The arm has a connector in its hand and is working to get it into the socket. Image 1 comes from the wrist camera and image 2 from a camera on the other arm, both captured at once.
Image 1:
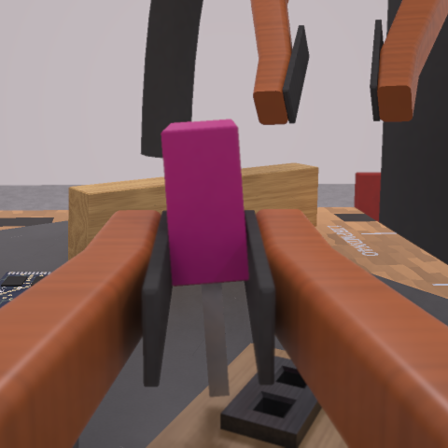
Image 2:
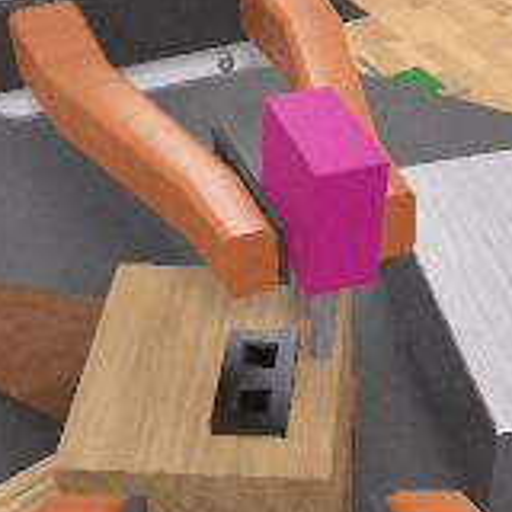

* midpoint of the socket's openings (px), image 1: x=282, y=389
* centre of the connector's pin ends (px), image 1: x=218, y=376
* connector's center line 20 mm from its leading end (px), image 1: x=211, y=272
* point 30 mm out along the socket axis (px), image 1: x=287, y=238
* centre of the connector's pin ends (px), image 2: x=309, y=333
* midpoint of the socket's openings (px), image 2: x=255, y=375
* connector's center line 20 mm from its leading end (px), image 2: x=315, y=256
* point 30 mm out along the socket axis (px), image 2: x=242, y=258
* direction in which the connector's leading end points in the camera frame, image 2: [-0.04, 0.73, 0.68]
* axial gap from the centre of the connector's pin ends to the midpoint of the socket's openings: 3.9 mm
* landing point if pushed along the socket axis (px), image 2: x=310, y=347
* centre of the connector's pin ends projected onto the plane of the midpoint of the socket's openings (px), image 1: x=218, y=396

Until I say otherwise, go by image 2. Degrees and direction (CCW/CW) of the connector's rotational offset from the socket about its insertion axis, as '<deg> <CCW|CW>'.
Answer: 26.5 CCW

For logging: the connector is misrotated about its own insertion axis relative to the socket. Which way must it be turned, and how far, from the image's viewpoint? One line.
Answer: clockwise 26.5 degrees

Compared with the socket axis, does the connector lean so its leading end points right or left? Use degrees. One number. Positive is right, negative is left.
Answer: -5.8

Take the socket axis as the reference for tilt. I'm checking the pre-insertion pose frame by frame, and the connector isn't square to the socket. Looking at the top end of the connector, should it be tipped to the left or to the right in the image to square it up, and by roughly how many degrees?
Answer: To the left, about 5.8°

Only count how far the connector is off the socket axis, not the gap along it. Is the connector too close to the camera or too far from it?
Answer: Too far

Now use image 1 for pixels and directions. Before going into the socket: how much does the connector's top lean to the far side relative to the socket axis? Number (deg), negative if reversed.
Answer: +1.5

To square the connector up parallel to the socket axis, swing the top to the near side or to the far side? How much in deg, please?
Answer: near side, 1.5 deg
